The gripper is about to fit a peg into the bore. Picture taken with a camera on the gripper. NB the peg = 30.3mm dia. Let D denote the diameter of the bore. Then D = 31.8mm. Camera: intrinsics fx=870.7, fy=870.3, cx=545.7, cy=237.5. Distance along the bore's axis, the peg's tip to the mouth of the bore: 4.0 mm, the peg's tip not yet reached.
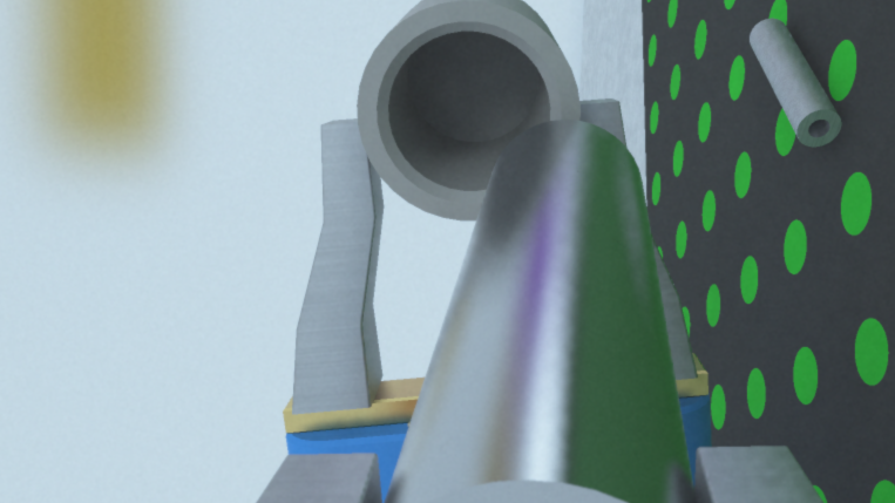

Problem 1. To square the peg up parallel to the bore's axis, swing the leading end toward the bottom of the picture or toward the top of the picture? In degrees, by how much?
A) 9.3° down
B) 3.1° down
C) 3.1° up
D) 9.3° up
B
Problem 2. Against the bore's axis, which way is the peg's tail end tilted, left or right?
left
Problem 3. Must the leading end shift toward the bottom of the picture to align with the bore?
no
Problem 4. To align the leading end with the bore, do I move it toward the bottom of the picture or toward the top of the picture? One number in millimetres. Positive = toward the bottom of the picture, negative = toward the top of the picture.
-15.1
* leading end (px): [566, 194]
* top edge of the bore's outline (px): [467, 32]
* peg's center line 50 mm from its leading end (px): [557, 312]
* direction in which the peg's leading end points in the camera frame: [0.05, -0.39, 0.92]
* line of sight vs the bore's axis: 11.8°
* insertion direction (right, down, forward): [-0.06, -0.34, 0.94]
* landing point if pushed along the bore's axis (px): [564, 188]
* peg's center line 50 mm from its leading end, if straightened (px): [594, 295]
